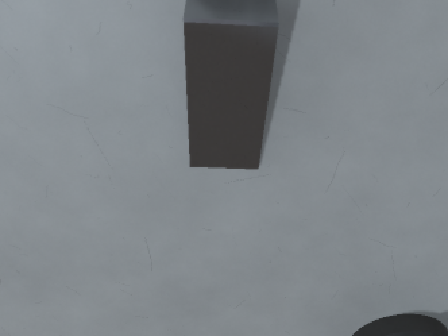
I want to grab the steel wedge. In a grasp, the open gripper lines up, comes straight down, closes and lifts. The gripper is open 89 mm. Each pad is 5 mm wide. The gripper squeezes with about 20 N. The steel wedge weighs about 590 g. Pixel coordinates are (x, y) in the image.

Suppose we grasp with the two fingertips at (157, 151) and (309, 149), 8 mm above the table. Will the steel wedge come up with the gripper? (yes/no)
no
